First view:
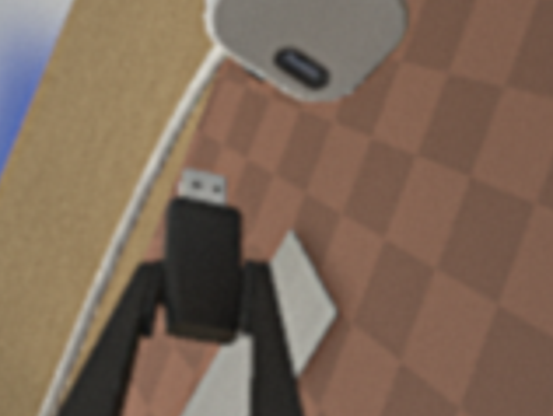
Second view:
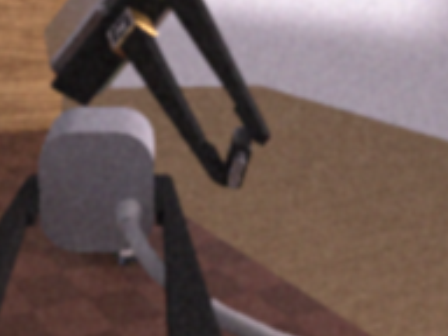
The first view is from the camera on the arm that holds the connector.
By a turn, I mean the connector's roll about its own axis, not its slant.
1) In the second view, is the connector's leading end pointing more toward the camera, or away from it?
Toward
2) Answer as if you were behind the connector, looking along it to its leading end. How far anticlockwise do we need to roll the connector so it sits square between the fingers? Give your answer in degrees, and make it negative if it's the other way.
24
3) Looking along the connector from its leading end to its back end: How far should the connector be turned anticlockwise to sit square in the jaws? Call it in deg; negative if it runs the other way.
-24
